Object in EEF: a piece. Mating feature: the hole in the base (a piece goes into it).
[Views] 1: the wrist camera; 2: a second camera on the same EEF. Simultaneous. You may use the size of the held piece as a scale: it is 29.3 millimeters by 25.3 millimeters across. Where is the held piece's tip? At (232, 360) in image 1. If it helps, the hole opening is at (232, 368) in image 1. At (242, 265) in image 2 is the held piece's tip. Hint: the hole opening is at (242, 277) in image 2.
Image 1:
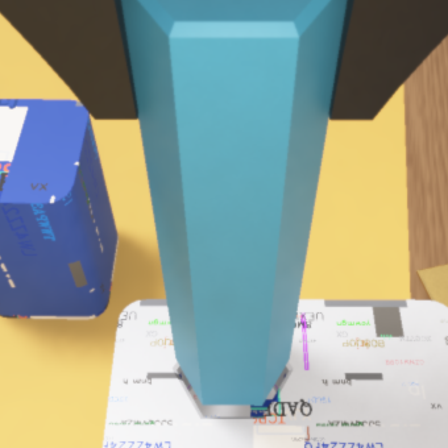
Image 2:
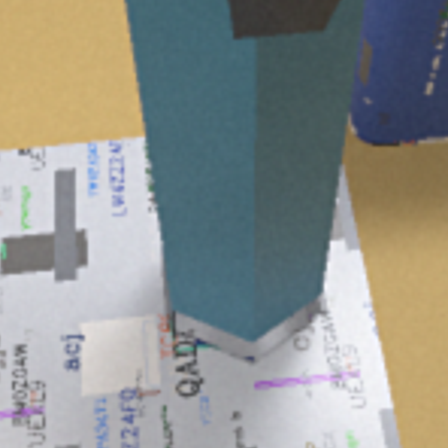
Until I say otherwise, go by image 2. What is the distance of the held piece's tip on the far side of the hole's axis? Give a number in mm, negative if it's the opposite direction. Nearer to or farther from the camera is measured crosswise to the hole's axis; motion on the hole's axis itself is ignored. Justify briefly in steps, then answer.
Image 2: leading end at (242, 265), hole at (242, 277)
Image 1: leading end at (232, 360), hole at (232, 368)
Let g be the gap along the axis, d the offset away from image 2's camera, and s the offset to the right in image 2
s ≈ 0.1 mm
In image 2 it looks 2.0 mm out along the axis: 0.44 g + 0.9 d = 2.0
In image 1 it looks -0.1 mm across the axis (right is positive): -0.99 d + 0.1 s = -0.1
Solving: g = 4.3 mm, d = 0.1 mm
Answer: +0.1

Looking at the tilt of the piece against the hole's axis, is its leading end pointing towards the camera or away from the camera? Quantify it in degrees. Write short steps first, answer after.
Leading end at (242, 265)
50 mm back along its center line: (240, 88)
If it were straight, that would be at (240, 87)
The difference has a component of 0.4 px towards the camera
At about 6.18 px/mm, that's 0.4 / 6.18 = 0.1 mm
Its back end leans asin(0.1 / 50) = 0° that way
Answer: 0°
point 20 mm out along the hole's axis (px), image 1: (232, 331)
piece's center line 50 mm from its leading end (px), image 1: (233, 244)
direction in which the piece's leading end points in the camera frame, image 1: [0.00, 0.57, 0.82]
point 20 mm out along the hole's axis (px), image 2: (241, 220)
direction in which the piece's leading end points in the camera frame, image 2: [0.01, 0.57, 0.82]
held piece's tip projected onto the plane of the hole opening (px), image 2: (242, 277)
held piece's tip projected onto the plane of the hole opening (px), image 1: (232, 368)
